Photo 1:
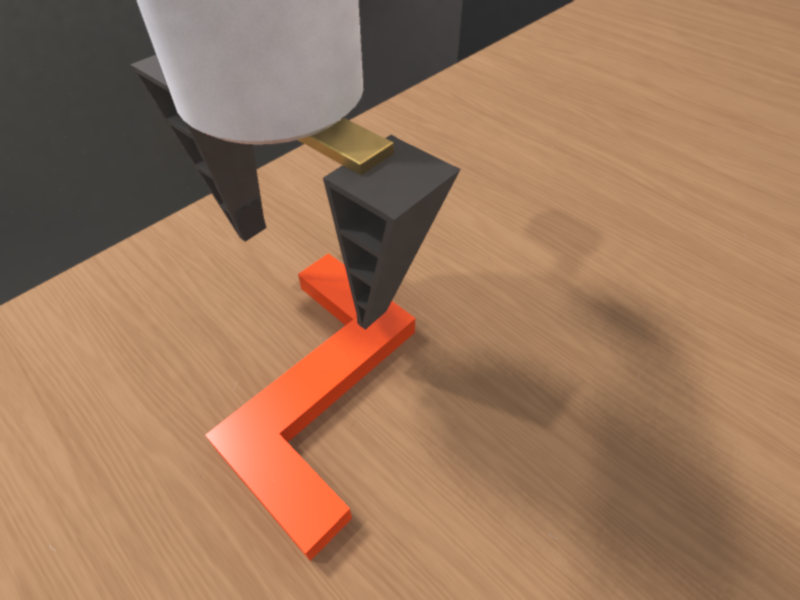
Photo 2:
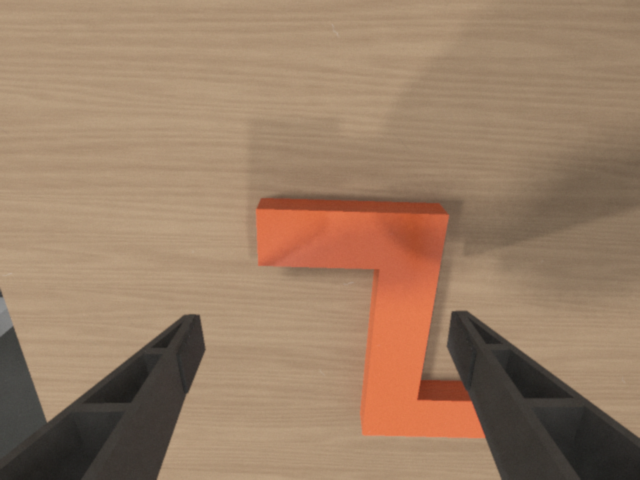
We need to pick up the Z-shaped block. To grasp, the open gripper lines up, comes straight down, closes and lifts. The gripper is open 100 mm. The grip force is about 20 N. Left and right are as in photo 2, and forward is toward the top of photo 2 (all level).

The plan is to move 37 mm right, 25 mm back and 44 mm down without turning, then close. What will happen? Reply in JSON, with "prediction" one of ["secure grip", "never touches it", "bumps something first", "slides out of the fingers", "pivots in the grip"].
{"prediction": "secure grip"}

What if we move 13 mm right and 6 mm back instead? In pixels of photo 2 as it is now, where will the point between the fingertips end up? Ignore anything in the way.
(357, 341)

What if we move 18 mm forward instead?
(325, 292)

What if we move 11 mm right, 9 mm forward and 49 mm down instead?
(345, 256)

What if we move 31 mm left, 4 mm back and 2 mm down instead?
(252, 334)

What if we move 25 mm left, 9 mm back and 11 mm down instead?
(269, 332)

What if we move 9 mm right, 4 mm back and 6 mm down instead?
(347, 328)

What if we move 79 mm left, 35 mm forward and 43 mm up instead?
(40, 321)
